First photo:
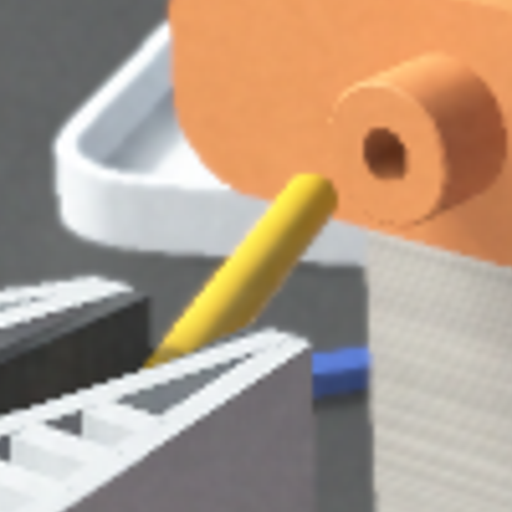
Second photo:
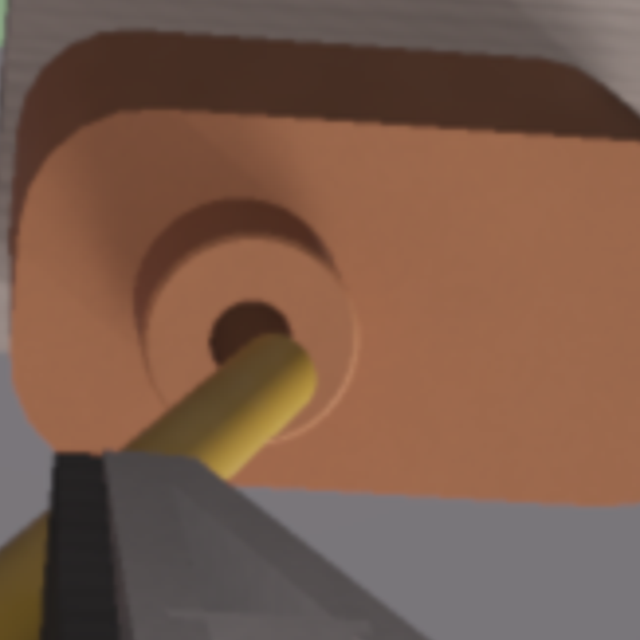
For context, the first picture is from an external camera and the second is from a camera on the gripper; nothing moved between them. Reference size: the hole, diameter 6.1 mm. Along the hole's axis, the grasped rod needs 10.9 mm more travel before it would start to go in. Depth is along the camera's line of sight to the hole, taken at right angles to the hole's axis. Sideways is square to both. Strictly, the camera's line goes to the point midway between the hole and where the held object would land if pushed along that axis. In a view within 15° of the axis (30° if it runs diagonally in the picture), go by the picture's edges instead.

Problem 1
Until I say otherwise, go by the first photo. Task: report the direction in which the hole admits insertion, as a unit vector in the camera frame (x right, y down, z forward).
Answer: [0.60, -0.23, 0.77]
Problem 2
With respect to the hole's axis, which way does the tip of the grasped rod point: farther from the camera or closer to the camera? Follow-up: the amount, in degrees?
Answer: 22° farther
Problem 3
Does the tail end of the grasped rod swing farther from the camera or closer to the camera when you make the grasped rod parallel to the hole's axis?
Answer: farther
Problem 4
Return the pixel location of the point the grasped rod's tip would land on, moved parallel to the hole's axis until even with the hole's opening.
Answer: (381, 165)
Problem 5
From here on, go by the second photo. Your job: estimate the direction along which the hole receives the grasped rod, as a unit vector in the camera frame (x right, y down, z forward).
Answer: [-0.06, -0.10, 0.99]
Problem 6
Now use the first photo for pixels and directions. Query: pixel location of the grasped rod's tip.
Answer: (312, 198)
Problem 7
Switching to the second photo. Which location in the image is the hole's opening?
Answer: (250, 341)
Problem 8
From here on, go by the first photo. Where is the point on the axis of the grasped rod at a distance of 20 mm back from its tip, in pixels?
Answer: (254, 273)
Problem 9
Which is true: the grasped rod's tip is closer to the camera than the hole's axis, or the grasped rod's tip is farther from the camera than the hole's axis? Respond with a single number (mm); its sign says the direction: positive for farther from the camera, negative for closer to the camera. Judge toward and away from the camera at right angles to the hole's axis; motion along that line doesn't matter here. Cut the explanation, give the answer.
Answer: 1.1
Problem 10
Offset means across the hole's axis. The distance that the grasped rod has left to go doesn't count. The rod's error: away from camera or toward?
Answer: Away from the camera.
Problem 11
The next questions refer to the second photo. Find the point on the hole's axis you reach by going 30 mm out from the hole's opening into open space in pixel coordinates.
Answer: (302, 496)
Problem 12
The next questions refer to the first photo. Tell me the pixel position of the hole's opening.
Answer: (385, 155)
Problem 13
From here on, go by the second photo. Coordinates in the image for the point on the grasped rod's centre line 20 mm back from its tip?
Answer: (170, 468)
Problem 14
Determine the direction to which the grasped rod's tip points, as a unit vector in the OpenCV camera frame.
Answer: [0.36, -0.07, 0.93]
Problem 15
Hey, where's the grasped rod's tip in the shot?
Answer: (276, 374)
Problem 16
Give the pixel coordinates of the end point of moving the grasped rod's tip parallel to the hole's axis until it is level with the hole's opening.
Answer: (259, 325)
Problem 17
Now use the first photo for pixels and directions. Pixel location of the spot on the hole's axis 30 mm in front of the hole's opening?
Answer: (186, 249)
